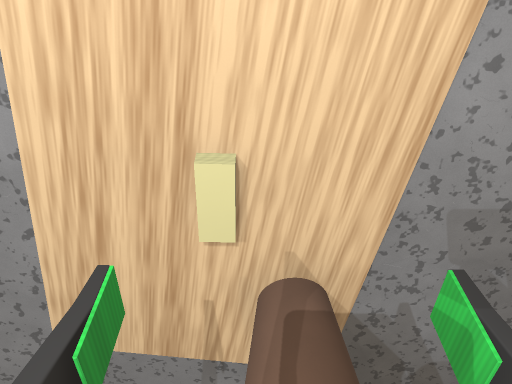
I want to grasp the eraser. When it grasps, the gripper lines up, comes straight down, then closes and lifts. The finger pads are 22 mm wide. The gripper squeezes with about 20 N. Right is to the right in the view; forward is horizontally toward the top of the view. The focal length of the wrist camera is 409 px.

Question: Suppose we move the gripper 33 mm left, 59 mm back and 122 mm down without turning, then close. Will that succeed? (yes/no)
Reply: yes
